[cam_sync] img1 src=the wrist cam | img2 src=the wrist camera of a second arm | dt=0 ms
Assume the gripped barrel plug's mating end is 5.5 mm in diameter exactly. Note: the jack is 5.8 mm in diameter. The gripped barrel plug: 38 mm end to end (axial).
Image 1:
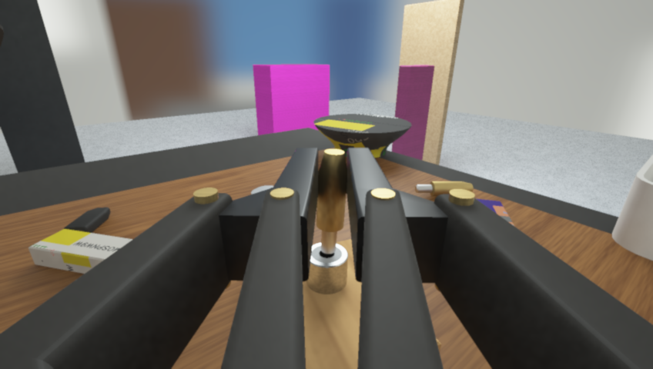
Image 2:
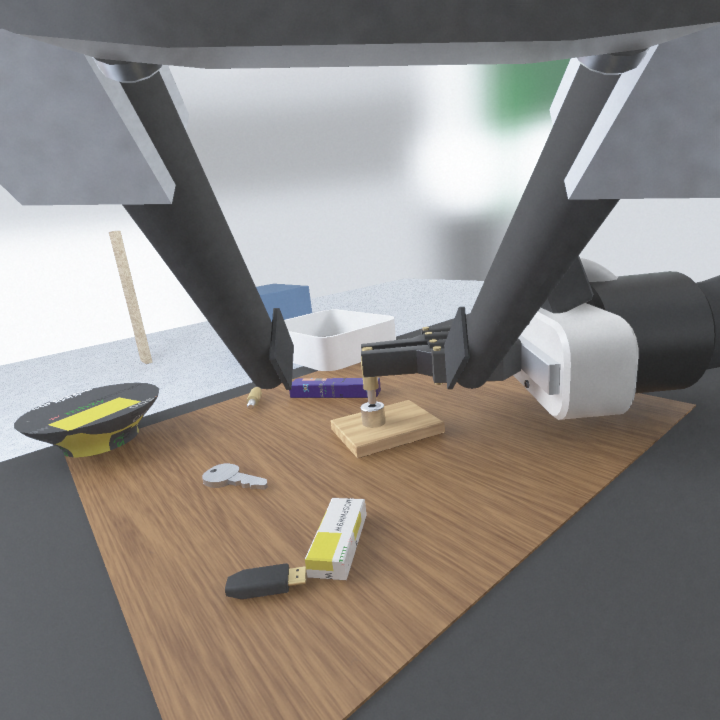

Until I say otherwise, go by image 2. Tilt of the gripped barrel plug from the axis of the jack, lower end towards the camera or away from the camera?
towards

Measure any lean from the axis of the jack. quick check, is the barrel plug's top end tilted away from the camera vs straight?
yes

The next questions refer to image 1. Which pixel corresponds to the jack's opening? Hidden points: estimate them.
[326, 253]

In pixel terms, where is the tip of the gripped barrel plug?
[328, 251]

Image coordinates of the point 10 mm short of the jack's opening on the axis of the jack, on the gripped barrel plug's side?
[327, 229]

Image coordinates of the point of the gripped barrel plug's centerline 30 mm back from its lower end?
[333, 174]

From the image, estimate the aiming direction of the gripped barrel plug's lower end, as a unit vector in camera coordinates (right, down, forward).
[-0.05, 0.92, 0.38]

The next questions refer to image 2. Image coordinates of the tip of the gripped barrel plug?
[372, 403]

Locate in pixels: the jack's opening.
[372, 405]

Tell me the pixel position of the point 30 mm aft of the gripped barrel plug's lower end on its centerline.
[368, 359]

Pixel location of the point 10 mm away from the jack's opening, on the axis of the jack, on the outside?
[370, 391]

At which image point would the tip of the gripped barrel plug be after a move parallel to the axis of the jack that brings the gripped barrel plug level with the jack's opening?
[372, 405]

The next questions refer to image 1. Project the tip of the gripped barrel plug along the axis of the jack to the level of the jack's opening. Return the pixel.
[328, 254]

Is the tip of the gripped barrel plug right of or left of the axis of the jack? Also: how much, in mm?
right, 0.5 mm
